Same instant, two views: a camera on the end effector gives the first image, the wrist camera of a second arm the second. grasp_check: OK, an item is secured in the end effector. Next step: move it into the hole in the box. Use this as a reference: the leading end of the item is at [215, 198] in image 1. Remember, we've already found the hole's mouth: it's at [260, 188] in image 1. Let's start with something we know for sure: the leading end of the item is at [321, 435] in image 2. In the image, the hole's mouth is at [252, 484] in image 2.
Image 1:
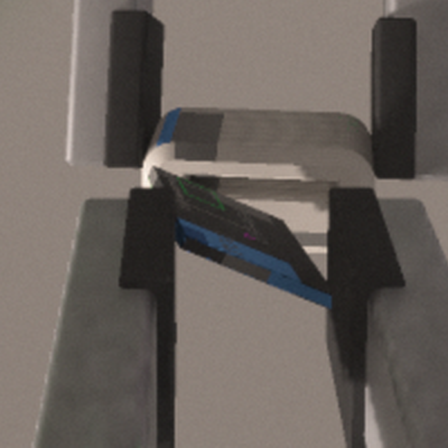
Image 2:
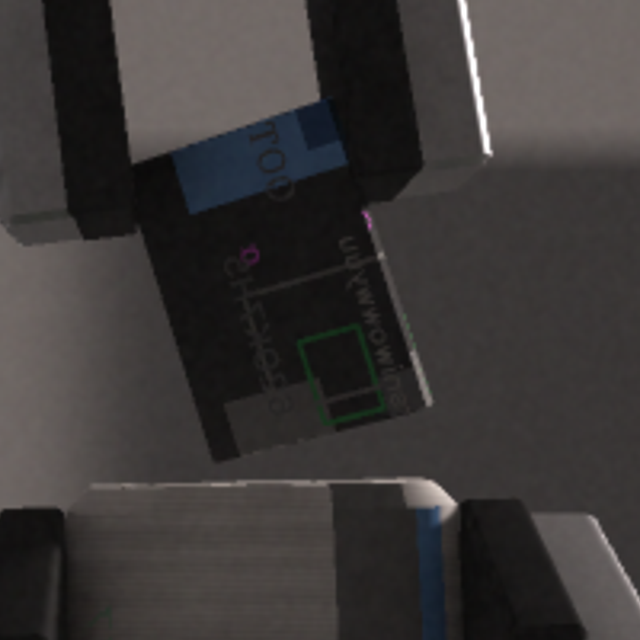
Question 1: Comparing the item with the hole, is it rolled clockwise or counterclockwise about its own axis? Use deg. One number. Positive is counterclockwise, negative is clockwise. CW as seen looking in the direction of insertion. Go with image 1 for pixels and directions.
-25.9
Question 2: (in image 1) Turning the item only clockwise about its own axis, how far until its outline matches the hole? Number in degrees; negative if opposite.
-25.9
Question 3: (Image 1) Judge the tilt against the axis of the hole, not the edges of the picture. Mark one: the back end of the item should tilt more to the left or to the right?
left
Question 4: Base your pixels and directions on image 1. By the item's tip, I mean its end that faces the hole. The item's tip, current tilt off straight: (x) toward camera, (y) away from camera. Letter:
y
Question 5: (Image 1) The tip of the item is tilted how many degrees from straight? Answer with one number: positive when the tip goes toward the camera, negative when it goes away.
-8.1°
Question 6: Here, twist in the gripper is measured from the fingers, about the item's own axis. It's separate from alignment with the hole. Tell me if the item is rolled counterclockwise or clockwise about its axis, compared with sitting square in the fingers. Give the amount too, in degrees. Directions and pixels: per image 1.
clockwise, 25.7°
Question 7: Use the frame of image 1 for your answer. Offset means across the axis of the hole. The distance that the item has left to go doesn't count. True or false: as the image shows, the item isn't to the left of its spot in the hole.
False
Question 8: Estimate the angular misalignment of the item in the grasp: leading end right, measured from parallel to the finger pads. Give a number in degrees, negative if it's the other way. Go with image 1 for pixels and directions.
-10.0
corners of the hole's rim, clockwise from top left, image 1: [185, 176], [337, 182], [336, 200], [185, 194]
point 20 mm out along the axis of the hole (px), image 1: [253, 243]
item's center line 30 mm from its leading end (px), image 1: [257, 268]
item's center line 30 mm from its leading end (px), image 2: [230, 151]
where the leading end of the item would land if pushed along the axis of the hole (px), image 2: [323, 482]
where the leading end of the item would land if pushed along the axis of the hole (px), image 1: [218, 186]
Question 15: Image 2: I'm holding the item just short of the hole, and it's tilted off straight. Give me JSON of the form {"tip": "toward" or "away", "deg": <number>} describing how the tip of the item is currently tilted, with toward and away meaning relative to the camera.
{"tip": "away", "deg": 6.7}
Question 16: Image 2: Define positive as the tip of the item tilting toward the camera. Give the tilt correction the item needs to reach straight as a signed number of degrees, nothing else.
6.7
